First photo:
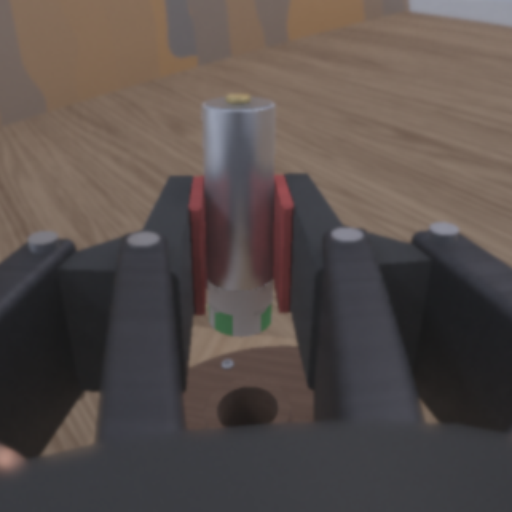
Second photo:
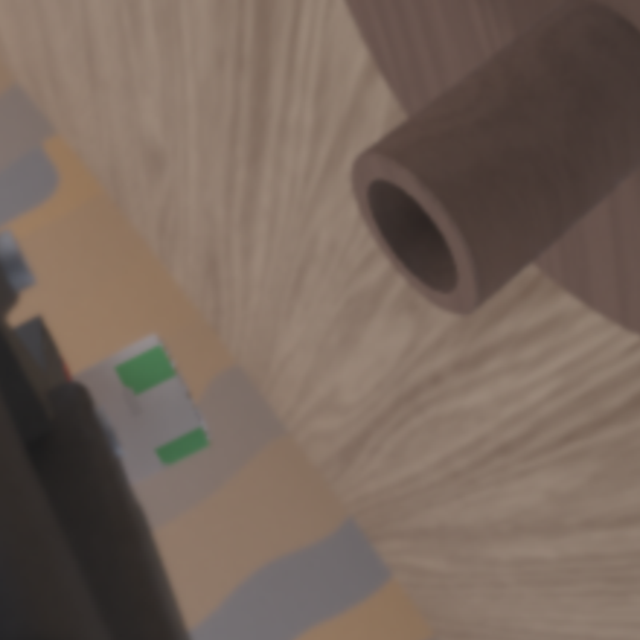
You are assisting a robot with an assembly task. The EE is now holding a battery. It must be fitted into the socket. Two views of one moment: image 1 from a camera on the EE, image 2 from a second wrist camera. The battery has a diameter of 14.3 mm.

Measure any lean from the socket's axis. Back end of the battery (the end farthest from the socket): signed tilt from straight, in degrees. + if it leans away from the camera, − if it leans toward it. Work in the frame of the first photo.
8°

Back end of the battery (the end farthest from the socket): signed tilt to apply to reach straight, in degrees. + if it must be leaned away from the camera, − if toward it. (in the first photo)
-8°

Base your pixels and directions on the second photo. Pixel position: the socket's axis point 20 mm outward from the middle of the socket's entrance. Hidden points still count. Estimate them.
(284, 333)

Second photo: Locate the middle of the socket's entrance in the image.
(411, 236)

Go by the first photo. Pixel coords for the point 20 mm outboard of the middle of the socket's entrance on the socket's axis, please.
(239, 359)

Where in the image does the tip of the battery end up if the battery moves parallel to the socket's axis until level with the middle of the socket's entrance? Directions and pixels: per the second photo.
(405, 224)

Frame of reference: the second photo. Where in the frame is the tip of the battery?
(185, 388)

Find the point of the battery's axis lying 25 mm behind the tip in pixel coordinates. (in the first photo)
(239, 220)

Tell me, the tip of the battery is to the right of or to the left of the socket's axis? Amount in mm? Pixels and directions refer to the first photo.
1.8 mm right

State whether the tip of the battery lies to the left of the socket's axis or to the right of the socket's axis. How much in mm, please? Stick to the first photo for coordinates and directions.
1.8 mm right

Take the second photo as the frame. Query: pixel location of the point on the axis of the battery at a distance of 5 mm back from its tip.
(146, 408)

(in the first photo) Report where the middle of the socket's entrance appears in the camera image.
(247, 409)

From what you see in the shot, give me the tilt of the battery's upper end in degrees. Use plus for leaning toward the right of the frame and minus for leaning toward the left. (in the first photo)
7°

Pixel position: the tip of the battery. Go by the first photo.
(240, 320)

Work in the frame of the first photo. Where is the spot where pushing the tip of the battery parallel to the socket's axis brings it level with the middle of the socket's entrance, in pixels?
(253, 408)

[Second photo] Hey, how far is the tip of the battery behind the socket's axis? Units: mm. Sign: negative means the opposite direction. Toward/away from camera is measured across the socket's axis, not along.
-0.7
